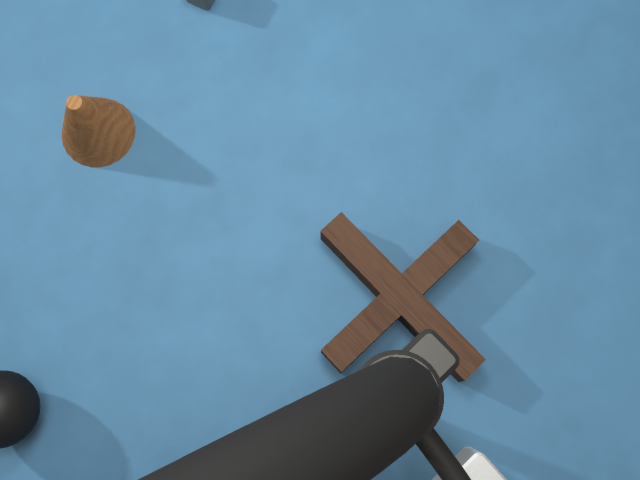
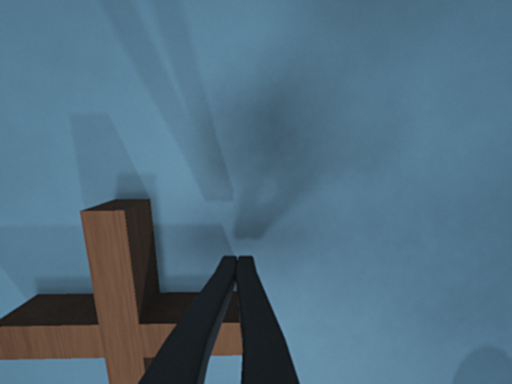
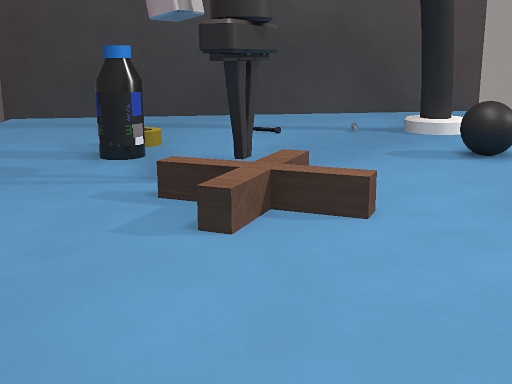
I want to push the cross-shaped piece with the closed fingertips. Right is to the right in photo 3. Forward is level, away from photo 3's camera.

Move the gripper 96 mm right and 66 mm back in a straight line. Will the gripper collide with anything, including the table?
Yes
